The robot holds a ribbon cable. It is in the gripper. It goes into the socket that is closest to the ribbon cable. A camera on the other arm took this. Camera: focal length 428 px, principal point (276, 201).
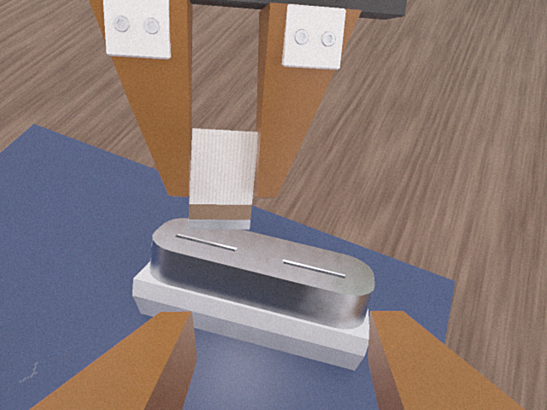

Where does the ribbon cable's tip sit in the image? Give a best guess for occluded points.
(219, 229)

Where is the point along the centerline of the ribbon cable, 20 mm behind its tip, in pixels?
(222, 178)

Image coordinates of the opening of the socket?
(205, 242)

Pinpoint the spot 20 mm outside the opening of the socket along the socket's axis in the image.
(212, 195)

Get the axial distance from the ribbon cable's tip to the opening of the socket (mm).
10 mm

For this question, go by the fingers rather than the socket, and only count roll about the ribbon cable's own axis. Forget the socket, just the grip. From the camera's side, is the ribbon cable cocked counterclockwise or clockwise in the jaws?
counterclockwise

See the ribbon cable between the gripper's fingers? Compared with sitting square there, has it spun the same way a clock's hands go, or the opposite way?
It has spun the opposite way to a clock's hands, by 6.7°.

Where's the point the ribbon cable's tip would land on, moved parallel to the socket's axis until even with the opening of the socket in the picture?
(216, 251)

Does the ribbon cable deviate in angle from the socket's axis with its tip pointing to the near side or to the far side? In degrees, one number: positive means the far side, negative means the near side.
-1.0

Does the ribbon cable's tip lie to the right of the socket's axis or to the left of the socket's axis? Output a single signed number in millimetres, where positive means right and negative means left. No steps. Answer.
+4

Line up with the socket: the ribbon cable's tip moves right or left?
left

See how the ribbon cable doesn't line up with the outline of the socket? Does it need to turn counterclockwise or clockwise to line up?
clockwise

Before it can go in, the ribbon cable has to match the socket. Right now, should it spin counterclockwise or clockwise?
clockwise

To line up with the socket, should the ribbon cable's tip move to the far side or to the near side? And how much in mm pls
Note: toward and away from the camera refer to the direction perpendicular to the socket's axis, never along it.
far side, 6 mm

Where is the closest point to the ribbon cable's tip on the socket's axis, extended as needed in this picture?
(208, 220)

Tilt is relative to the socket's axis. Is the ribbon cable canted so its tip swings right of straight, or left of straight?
Right

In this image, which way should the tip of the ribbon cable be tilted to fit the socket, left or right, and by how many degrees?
Left, 4.0 degrees

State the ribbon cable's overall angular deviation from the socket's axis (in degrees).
4.1°

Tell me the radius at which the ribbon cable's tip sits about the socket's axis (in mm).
8 mm
